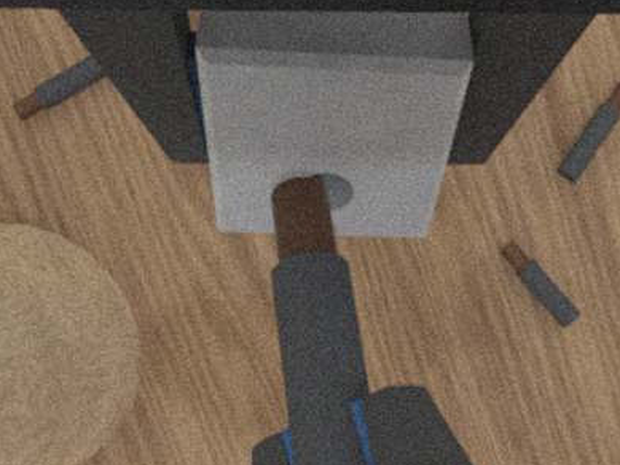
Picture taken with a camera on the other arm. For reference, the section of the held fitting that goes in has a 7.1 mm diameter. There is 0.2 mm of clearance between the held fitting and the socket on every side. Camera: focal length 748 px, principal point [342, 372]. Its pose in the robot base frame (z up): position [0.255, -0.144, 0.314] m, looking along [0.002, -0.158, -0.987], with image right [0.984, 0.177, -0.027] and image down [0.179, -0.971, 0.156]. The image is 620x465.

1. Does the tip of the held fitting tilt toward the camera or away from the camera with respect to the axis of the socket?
toward
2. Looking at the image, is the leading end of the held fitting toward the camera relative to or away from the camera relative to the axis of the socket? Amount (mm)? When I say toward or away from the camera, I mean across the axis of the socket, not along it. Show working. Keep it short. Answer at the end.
Tip at [298, 193], socket at [326, 192]
Gap along the axis ≈ 5.5 mm
Pushed straight in, it lands at [299, 160]
Its miss has a component of 32.2 px toward the camera
Scale that way ≈ 5.35 px/mm
Offset = 32.2 / 5.35 = 6.0 mm
Answer: toward, 6.0 mm
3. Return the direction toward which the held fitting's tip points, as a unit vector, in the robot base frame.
[-0.30, 0.82, -0.49]
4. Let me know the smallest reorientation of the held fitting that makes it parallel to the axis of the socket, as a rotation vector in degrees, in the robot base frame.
[-7, -6, -6]
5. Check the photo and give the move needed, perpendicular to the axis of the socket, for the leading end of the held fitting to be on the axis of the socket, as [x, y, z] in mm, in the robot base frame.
[3.7, -3.1, -5.0]
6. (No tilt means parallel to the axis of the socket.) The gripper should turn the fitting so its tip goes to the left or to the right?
So the tip goes to the right.
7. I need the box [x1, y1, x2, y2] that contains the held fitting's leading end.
[270, 175, 327, 209]
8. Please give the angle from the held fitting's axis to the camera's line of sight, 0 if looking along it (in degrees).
56°
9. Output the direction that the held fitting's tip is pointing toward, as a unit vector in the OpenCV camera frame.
[-0.14, -0.93, 0.35]
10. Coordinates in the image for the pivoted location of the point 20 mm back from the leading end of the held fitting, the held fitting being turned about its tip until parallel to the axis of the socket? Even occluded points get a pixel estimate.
[296, 331]
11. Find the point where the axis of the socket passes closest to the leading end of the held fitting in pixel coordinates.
[326, 225]
